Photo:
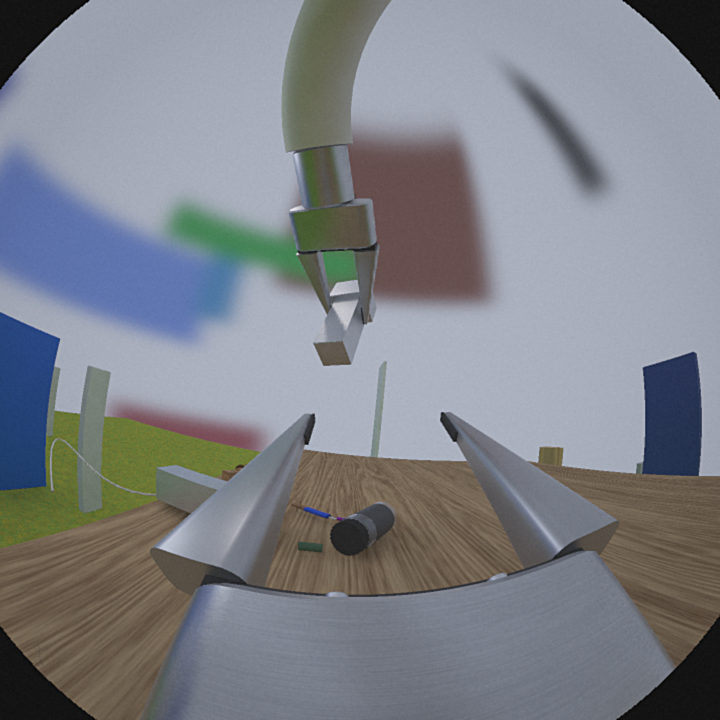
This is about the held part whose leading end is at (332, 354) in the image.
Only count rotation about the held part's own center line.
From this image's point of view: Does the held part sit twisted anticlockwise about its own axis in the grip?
yes
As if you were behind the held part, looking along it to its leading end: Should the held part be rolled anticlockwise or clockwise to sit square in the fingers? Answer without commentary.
anticlockwise
